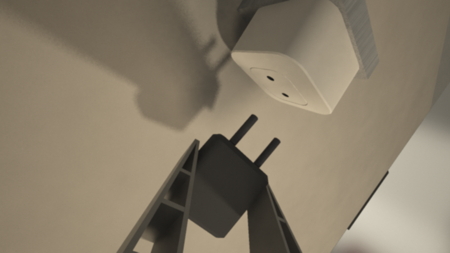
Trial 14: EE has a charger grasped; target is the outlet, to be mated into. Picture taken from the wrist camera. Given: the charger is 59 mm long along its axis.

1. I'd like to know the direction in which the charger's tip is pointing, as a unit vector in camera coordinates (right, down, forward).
[0.66, -0.75, 0.10]
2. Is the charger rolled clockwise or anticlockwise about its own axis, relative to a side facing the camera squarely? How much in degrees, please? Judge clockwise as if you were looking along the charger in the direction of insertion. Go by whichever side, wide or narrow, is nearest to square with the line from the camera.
clockwise, 26.7°
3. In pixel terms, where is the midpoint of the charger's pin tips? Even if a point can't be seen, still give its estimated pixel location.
[267, 128]
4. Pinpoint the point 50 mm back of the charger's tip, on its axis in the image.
[204, 201]
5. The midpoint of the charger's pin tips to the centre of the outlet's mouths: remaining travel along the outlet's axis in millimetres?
26.9 mm
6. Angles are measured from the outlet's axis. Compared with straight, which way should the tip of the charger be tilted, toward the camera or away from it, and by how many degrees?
Toward the camera, 7.7°
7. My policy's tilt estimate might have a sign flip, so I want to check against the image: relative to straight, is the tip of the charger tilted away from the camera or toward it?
The tip is tilted away from the camera.
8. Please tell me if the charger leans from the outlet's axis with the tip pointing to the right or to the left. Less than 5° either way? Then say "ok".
right
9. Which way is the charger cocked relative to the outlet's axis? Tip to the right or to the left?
right
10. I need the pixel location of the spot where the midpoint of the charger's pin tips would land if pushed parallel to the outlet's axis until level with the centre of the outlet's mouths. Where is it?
[293, 85]
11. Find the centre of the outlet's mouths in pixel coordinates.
[278, 87]
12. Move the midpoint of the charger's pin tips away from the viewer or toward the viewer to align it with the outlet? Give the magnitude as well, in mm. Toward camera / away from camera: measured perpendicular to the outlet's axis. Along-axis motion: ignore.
away, 14.8 mm
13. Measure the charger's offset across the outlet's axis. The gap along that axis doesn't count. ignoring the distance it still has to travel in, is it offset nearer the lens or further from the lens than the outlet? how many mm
nearer the lens, 14.8 mm
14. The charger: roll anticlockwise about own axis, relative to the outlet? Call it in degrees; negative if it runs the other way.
+21.8
